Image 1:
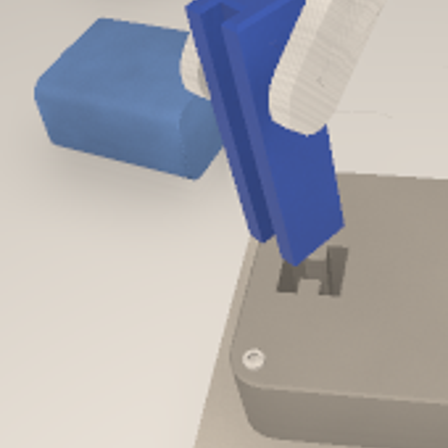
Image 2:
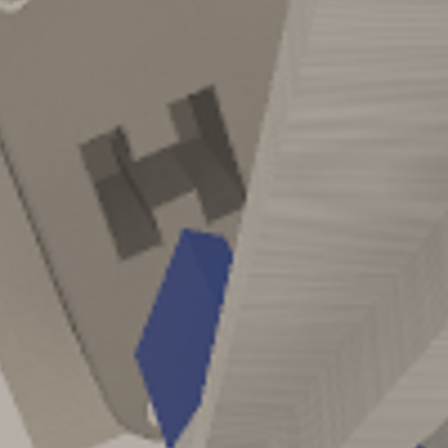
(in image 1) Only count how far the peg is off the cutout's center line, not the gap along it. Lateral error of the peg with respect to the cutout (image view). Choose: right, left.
Left

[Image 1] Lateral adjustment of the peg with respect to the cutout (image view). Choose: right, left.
Right

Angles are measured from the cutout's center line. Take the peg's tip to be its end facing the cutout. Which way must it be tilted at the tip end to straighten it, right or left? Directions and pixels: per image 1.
left

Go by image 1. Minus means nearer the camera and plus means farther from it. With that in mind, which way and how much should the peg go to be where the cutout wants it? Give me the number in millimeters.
+5.1 mm

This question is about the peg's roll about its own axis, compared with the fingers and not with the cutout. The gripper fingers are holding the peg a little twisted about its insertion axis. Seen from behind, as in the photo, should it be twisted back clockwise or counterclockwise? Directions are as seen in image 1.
Counterclockwise

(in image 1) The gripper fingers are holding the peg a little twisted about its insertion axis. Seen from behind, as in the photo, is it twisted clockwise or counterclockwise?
Clockwise

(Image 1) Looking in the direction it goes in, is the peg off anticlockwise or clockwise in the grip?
clockwise

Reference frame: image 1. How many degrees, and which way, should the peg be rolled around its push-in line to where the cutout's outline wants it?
36.7° counterclockwise.
